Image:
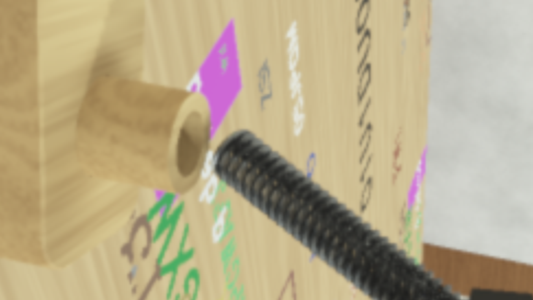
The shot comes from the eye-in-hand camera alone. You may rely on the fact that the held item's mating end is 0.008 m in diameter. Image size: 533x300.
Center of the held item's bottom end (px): (230, 151)
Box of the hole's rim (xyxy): [176, 110, 204, 176]
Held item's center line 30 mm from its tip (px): (395, 281)
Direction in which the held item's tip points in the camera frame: [-0.76, -0.58, 0.27]
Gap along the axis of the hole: 3 mm
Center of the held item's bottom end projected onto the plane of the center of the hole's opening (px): (209, 147)
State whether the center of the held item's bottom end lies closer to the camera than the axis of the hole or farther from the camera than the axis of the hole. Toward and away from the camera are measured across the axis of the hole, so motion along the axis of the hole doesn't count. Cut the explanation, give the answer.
Farther
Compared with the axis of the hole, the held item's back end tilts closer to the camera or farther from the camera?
Closer
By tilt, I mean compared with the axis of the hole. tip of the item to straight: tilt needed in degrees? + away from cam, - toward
-13°
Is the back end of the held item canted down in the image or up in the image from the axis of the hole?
Down
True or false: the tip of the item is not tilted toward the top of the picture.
False
